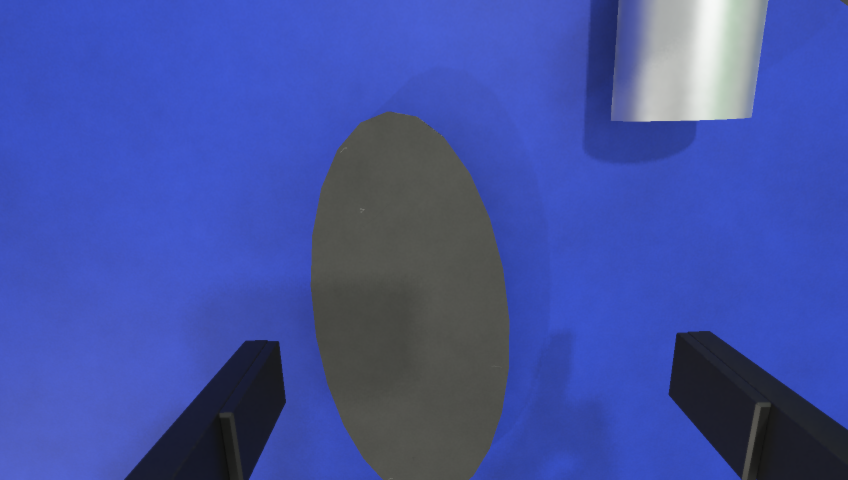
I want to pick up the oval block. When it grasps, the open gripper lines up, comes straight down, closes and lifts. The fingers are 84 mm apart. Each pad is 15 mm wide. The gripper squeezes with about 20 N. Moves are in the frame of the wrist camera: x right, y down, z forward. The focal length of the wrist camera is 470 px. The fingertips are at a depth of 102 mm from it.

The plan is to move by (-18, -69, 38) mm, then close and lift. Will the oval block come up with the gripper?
No.

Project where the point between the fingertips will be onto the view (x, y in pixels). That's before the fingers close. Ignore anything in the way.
(401, 101)

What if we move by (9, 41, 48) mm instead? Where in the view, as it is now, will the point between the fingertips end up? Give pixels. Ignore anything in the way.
(489, 455)

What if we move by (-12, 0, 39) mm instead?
(423, 332)

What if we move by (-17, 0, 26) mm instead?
(403, 342)

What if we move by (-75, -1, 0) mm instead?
(130, 364)

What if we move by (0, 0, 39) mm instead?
(462, 332)

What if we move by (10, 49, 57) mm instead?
(488, 468)

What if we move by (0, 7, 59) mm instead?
(457, 340)
